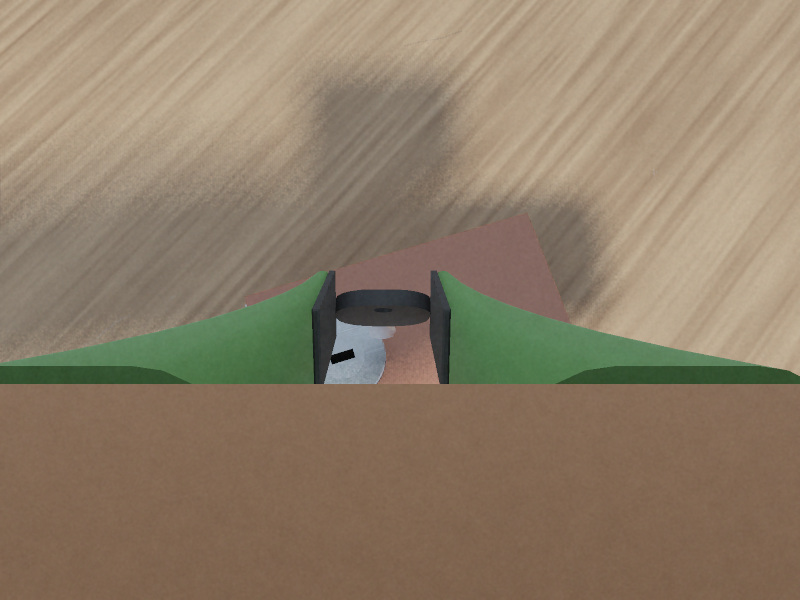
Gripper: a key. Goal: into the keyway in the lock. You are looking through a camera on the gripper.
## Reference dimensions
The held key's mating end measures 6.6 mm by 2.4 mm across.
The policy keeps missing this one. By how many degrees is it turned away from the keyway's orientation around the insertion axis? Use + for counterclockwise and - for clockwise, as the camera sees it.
-17.3°
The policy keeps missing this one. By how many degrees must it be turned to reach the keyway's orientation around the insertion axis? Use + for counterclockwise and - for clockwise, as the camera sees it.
17.3°
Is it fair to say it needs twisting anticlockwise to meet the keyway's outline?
Yes
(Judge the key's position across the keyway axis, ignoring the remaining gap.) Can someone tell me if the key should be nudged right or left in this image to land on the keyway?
It should be nudged left.
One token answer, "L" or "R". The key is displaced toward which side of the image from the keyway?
R
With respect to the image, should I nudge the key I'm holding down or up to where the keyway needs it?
down
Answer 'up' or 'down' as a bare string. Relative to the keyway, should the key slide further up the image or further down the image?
down
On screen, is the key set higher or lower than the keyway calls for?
higher
